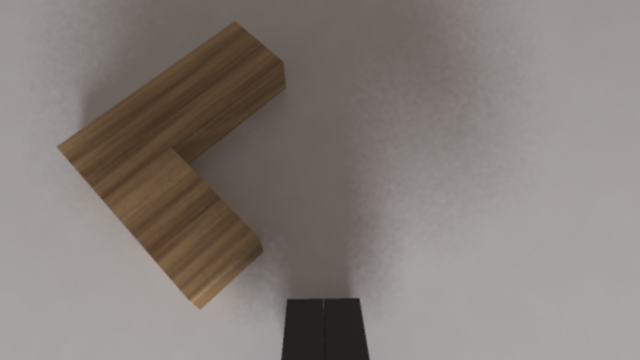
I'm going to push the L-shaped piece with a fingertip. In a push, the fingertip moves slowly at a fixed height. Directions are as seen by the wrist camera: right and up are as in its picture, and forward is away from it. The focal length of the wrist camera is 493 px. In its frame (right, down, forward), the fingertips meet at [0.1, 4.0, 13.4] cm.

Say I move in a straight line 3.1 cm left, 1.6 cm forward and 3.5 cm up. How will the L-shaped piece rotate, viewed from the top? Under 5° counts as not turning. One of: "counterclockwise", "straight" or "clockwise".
straight
